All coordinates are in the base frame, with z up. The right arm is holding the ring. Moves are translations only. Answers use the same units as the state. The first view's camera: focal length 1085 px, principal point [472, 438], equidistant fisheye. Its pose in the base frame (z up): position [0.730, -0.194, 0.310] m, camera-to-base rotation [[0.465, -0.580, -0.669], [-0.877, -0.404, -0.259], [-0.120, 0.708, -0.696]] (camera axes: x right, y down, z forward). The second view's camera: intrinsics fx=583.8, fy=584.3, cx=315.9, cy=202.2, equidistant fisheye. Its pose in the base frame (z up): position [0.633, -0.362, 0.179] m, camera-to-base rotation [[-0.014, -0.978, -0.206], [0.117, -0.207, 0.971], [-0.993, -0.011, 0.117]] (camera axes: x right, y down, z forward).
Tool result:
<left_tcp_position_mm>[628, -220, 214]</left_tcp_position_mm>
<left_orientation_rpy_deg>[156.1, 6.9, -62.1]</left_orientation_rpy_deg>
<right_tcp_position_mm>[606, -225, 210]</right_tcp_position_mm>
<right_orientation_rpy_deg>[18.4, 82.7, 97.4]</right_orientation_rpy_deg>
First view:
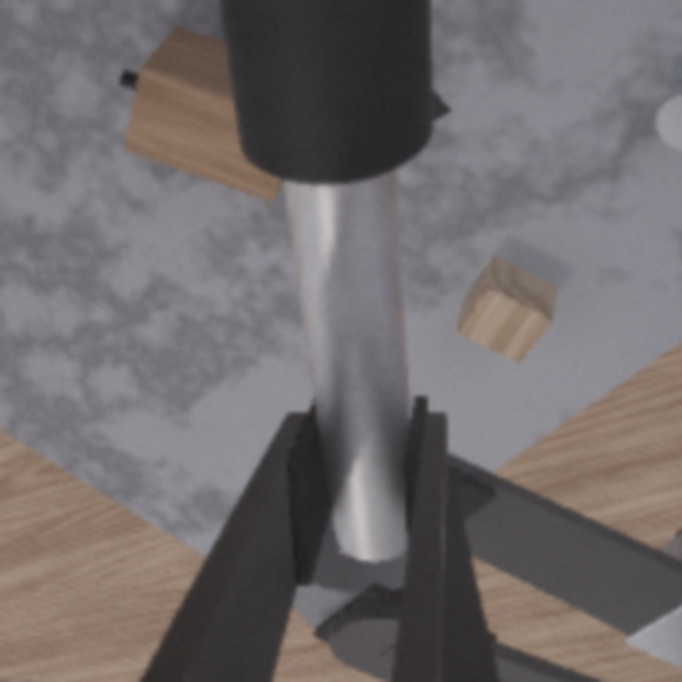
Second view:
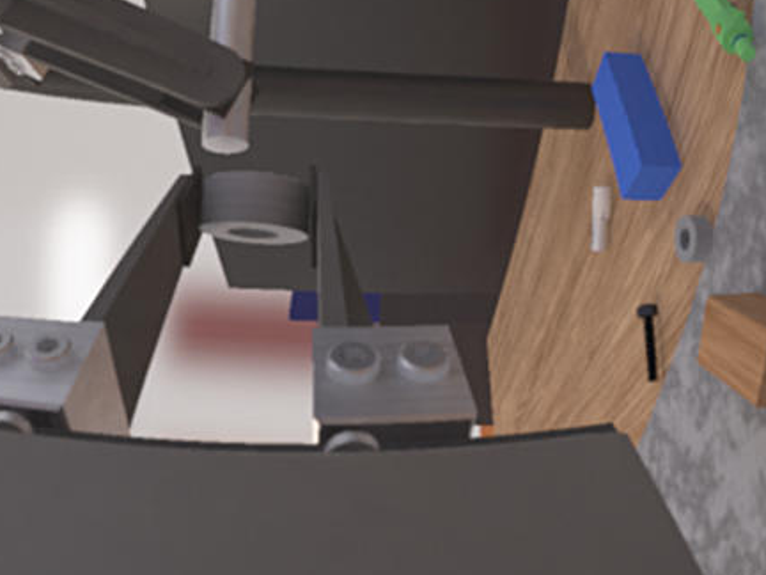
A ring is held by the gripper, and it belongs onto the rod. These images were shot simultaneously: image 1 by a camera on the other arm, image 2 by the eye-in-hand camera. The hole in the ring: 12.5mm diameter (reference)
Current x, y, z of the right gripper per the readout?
[606, -225, 210]
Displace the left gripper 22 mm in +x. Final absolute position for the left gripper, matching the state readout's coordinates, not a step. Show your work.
Now at [628, -220, 214]
Move by [22, 0, 0]
x: 628 + 22 = 650
y: -220 + 0 = -220
z: 214 + 0 = 214
So: [650, -220, 214]
